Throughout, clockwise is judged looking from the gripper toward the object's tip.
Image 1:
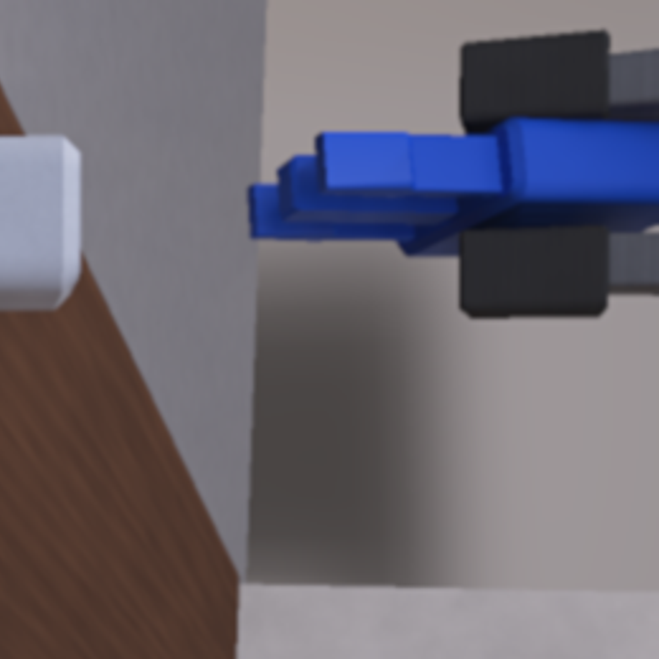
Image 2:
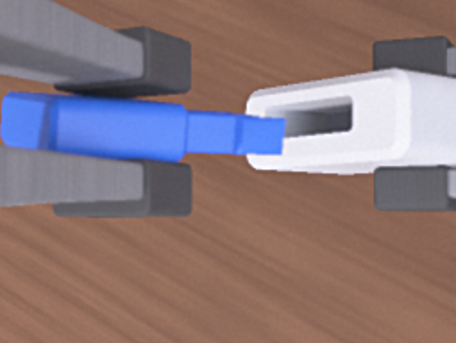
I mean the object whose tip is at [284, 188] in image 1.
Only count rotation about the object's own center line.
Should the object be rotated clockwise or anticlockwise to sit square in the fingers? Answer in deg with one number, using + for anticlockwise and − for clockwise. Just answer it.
+10
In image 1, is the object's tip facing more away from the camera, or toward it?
Toward
